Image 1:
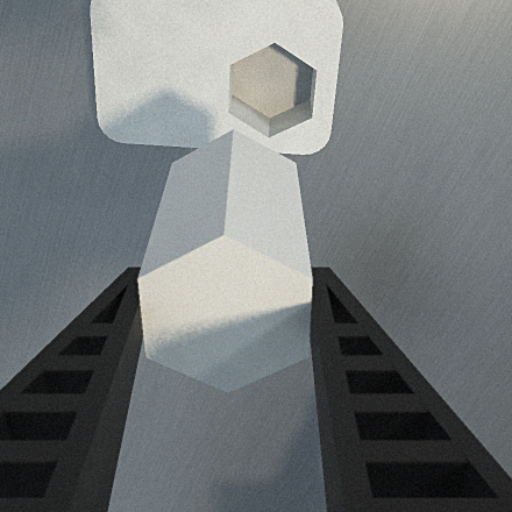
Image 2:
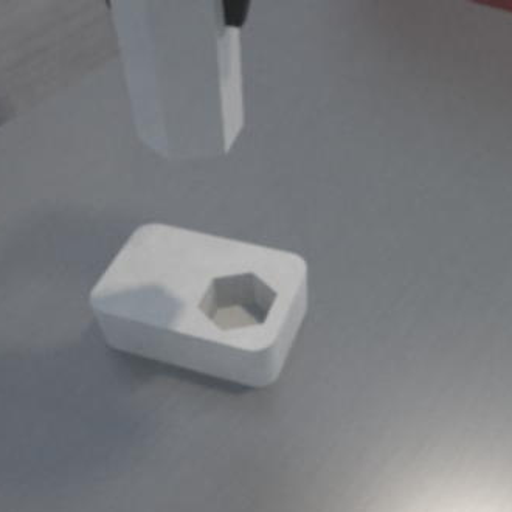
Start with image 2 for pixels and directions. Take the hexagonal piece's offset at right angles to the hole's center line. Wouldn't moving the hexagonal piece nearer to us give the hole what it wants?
Yes

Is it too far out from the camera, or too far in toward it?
Too far out from the camera, 3.8 mm.

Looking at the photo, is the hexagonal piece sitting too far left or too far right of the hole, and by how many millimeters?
Too far left, 7.2 mm

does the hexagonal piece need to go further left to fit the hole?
no

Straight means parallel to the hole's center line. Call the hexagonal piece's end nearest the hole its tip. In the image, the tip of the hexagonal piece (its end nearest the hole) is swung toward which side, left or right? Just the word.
left

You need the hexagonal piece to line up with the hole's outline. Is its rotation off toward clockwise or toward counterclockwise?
It's off toward counterclockwise.

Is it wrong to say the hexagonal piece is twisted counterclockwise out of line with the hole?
No
